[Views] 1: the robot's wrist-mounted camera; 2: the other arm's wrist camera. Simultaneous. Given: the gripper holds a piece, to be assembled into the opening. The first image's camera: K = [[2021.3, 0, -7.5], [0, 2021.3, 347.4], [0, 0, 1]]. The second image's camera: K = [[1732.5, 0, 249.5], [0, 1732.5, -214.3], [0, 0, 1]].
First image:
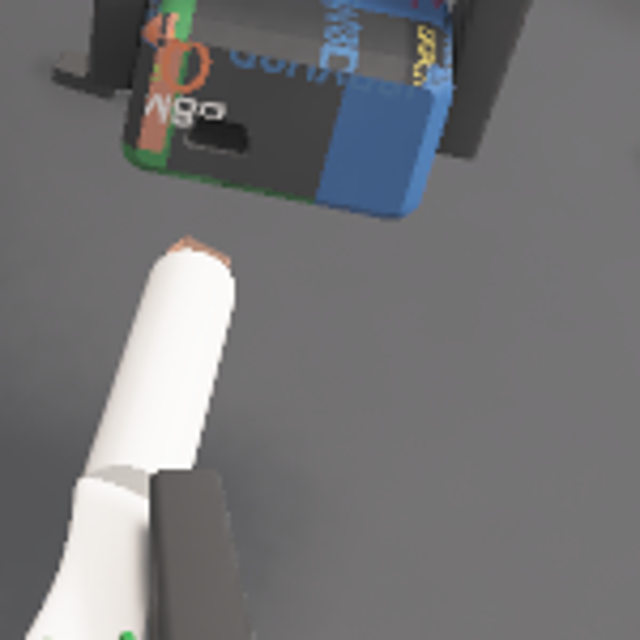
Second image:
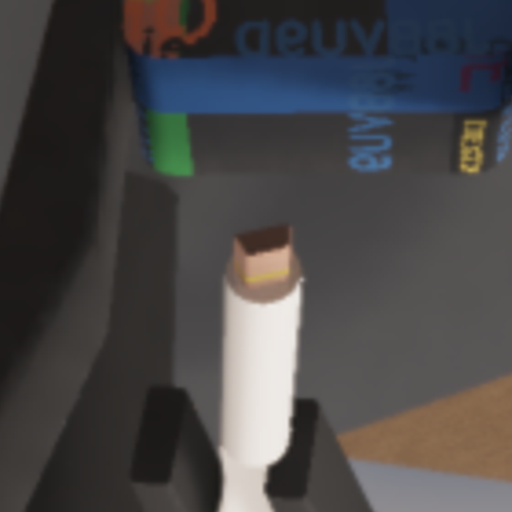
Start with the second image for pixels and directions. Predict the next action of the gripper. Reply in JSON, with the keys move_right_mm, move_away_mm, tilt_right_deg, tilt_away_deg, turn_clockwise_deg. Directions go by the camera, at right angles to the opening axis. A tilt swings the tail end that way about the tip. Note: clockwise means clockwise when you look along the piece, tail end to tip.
{"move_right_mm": 0.1, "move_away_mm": 1.6, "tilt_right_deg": 4, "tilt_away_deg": 3, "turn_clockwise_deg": -16}
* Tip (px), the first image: (200, 257)
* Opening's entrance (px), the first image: (218, 135)
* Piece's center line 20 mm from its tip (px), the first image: (161, 392)
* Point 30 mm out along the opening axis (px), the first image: (187, 329)
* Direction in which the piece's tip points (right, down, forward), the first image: [0.22, -0.50, 0.84]
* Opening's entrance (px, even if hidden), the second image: (256, 72)
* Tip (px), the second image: (265, 240)
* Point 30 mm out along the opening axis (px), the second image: (268, 267)
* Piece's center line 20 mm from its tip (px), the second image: (258, 362)
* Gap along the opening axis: 22 mm
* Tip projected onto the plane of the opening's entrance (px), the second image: (255, 90)
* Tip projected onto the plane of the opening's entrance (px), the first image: (222, 119)
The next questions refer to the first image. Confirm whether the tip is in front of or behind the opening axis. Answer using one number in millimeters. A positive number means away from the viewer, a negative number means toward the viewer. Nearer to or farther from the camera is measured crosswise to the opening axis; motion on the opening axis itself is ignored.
-2
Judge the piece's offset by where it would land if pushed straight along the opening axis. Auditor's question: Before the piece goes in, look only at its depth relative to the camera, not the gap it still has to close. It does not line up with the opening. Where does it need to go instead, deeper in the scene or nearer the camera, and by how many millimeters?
Deeper in the scene, 2 mm
